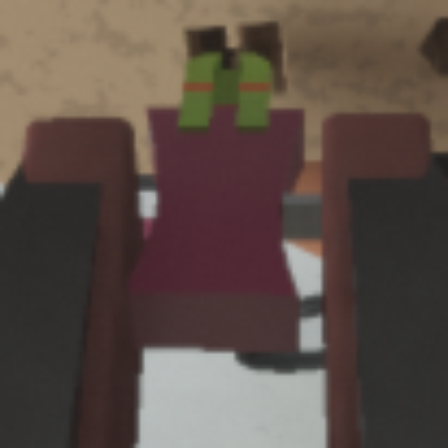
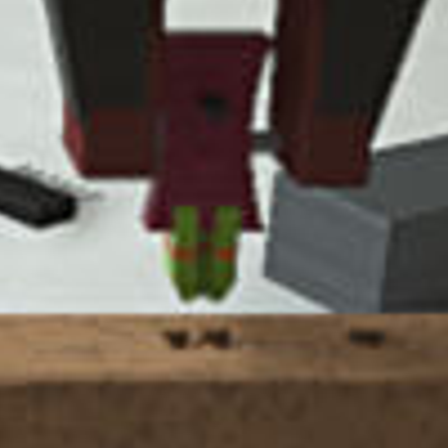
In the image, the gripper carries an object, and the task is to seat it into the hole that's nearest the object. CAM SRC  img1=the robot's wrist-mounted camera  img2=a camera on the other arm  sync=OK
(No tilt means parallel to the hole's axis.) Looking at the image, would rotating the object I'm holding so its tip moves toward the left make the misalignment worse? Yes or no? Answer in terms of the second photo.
No

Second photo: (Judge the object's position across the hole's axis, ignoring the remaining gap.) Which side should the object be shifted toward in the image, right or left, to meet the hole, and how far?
Right, 1 mm

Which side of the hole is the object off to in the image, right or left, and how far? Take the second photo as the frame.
Left, 1 mm

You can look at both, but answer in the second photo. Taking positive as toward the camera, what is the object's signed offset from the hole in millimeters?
-2 mm
